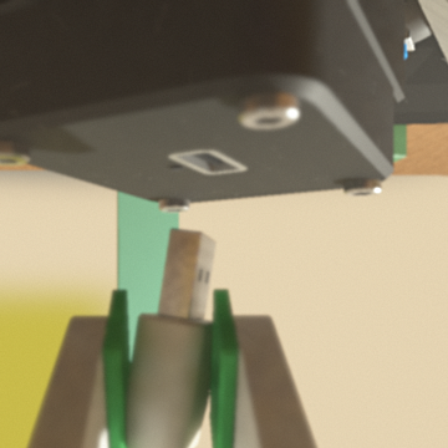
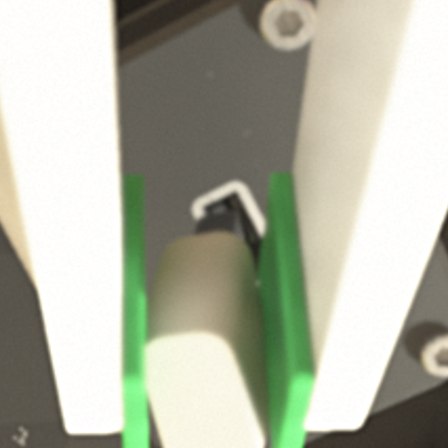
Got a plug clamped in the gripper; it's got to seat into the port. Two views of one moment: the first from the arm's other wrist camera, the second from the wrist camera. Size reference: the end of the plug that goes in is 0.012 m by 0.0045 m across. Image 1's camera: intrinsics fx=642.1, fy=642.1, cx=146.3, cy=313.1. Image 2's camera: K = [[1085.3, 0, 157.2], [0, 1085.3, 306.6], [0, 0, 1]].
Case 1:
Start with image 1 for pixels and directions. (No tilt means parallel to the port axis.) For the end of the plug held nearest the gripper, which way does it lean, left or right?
left
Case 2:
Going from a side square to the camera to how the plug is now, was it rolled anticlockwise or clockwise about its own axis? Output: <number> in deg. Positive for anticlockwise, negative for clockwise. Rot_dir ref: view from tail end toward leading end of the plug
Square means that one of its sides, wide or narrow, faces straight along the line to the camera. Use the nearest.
12
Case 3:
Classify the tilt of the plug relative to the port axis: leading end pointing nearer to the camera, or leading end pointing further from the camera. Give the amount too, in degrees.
Nearer, 1°
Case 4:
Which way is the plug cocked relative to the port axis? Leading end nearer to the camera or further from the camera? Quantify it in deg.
Nearer, 1°
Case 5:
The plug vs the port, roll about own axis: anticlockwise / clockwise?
Clockwise
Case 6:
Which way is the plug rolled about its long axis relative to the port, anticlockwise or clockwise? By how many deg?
Clockwise, 14°
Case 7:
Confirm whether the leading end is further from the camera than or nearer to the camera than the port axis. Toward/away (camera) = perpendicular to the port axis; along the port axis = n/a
Nearer
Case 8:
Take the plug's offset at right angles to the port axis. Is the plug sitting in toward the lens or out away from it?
in
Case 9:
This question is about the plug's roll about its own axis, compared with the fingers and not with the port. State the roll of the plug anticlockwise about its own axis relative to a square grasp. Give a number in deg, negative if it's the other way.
14
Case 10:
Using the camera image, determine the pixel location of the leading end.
(194, 234)
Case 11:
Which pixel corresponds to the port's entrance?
(209, 162)
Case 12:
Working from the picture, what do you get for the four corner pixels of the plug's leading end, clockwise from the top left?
(169, 227), (202, 231), (217, 241), (188, 237)
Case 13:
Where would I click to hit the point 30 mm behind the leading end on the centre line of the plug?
(163, 440)
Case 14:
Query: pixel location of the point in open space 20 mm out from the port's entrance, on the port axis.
(209, 299)
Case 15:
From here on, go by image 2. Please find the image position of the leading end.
(229, 259)
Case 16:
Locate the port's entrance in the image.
(240, 239)
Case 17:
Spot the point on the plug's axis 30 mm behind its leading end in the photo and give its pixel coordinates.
(200, 405)
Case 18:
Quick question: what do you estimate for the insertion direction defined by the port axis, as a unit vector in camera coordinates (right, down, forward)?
[-0.01, -0.46, 0.89]
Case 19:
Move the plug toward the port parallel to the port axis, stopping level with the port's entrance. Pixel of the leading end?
(223, 222)
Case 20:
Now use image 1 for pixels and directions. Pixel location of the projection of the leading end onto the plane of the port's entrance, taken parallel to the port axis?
(194, 159)
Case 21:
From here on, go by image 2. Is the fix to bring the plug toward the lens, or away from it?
Away from the lens, 3 mm.
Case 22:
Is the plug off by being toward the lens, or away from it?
Toward the lens, 3 mm.
